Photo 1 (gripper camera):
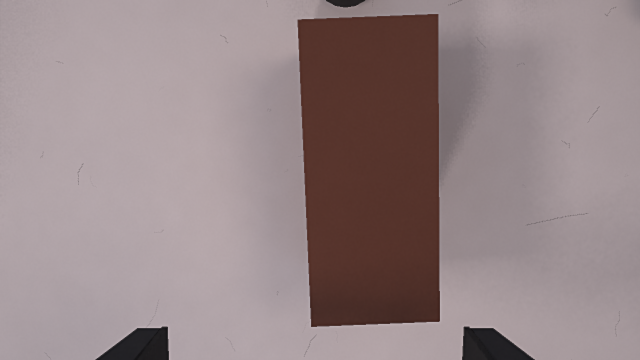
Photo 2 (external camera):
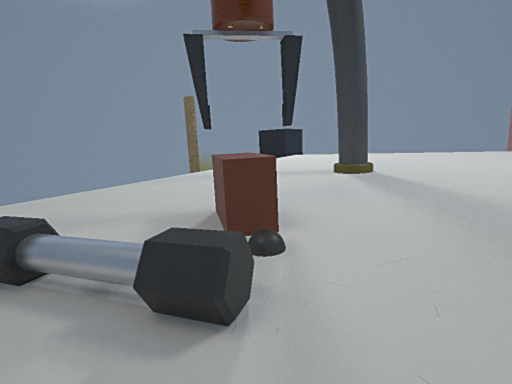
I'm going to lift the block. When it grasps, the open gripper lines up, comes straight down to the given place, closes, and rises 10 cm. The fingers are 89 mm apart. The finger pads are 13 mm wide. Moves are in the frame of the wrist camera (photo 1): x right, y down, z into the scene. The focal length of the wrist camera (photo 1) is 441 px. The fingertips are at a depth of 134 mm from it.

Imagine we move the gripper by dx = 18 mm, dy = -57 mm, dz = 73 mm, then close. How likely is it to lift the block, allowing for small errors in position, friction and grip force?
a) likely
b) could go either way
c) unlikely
a

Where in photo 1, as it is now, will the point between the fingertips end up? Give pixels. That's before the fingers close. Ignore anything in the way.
[354, 164]

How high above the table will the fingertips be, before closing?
21 mm

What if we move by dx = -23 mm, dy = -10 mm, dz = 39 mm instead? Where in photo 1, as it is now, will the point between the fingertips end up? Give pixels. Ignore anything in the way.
[258, 282]
